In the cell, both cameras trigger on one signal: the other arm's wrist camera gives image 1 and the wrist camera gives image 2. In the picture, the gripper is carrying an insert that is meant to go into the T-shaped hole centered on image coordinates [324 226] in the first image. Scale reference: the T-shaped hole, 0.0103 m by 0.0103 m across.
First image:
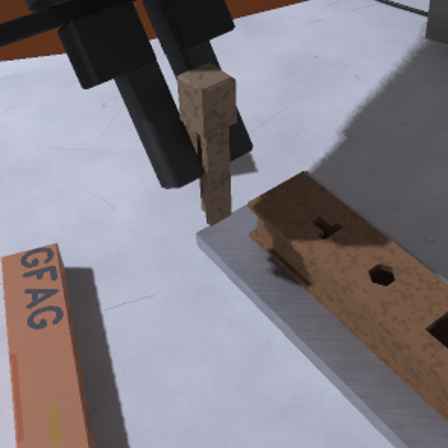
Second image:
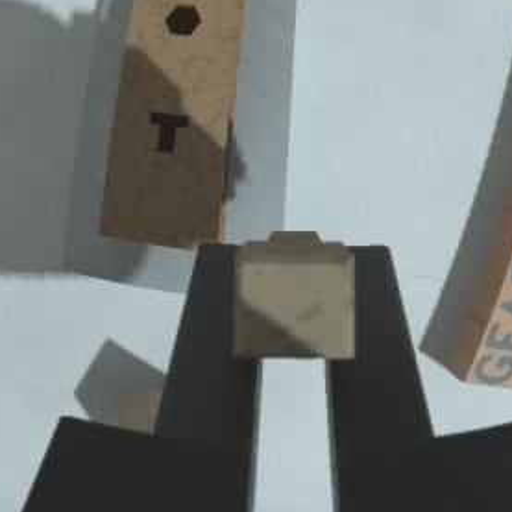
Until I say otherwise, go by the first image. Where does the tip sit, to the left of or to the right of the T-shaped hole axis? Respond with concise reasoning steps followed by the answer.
Tip at [213, 214], T-shaped hole at [324, 226]
Gap along the axis ≈ 7.1 mm
Pushed straight in, it lands at [214, 227]
Its miss has a component of 109.4 px to the left
Scale that way ≈ 2.58 px/mm
Offset = 109.4 / 2.58 = 42.4 mm
Final answer: Left
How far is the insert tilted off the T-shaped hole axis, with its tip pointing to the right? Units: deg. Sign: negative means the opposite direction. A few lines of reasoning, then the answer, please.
Tip at [213, 214]
50 mm back along its center line: [207, 108]
If it were straight, that would be at [203, 111]
The difference has a component of 4.5 px to the right
At about 2.95 px/mm, that's 4.5 / 2.95 = 1.5 mm
Its rear end leans asin(1.5 / 50) = 2° that way, so its tip points to the left
Final answer: -2
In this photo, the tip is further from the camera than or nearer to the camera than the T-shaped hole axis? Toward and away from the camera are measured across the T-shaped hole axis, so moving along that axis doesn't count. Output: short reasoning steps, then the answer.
The first image: tip at [213, 214], T-shaped hole at [324, 226]
The second image: tip at [294, 250], T-shaped hole at [167, 132]
Let g be the gap along the axis, d the offset away from the first image's camera, and s the offset to the right in the first image
s ≈ -42.4 mm
In the first image it looks 2.4 mm out along the axis: 0.69 g + 0.72 d + 0.08 s = 2.4
In the second image it looks 10.4 mm across the axis (down is positive): 0.98 d - 0.22 s = 10.4
Solving: g = 7.3 mm, d = 1.1 mm
Final answer: Further
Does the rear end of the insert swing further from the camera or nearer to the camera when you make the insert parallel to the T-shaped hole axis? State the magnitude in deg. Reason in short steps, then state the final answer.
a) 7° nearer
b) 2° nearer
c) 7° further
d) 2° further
Tip at [213, 214]
50 mm back along its center line: [207, 108]
If it were straight, that would be at [203, 111]
The difference has a component of 3.1 px further from the camera
At about 1.78 px/mm, that's 3.1 / 1.78 = 1.7 mm
Its rear end leans asin(1.7 / 50) = 2° that way, so its tip points nearer to the camera
Final answer: b
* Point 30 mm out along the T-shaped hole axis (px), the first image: [326, 168]
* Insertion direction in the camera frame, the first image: [0.03, 0.77, 0.64]
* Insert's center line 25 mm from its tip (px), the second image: [294, 265]
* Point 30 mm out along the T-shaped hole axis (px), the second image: [140, 115]
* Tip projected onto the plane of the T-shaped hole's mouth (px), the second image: [293, 247]
